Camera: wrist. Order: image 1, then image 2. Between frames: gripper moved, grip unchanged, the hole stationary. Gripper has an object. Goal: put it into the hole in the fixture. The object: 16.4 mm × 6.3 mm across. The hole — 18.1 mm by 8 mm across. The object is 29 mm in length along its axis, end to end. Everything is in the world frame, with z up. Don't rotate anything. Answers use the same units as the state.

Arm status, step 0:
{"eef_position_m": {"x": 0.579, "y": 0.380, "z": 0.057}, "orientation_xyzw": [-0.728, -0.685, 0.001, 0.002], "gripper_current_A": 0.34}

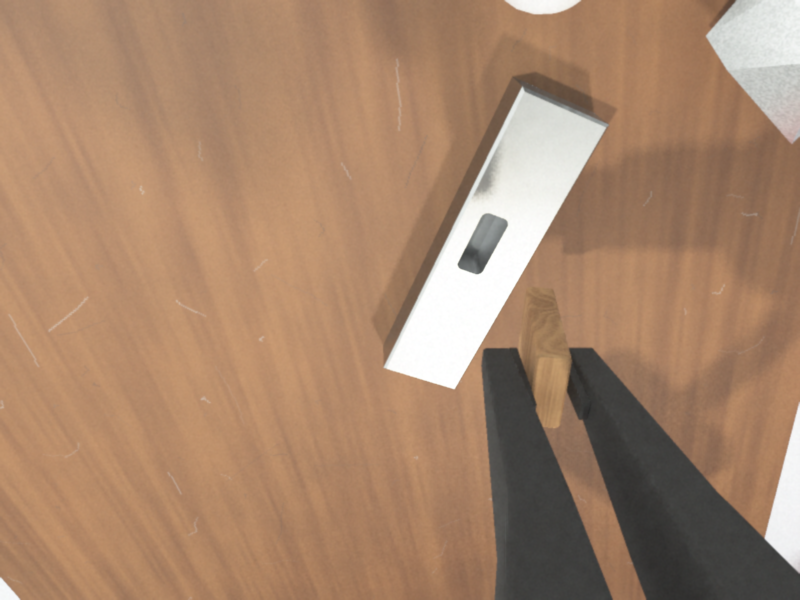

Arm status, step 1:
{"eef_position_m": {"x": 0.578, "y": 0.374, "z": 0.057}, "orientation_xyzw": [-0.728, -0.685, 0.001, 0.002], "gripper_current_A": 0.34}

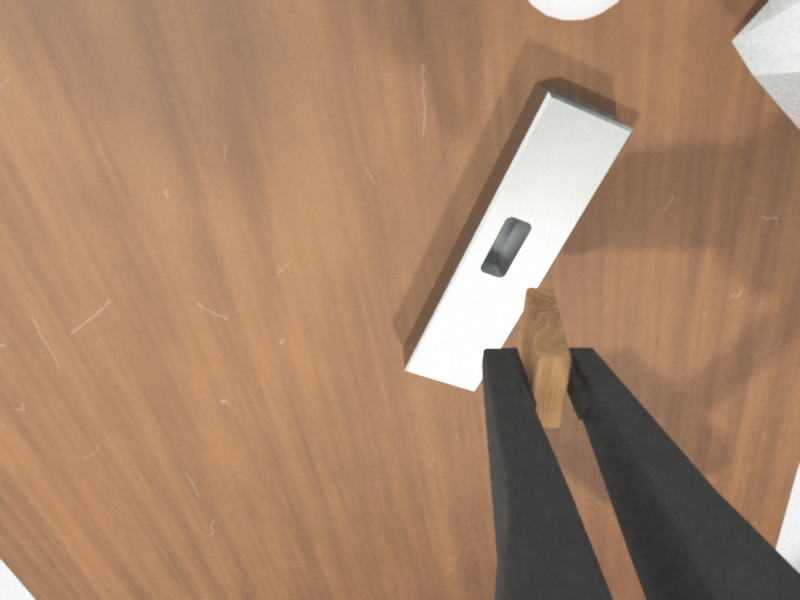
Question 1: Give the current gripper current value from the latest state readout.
0.34 A
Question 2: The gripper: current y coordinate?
0.374
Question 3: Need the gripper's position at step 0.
{"x": 0.579, "y": 0.380, "z": 0.057}
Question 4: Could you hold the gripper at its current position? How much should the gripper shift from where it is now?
{"x": 0.000, "y": 0.000, "z": 0.000}
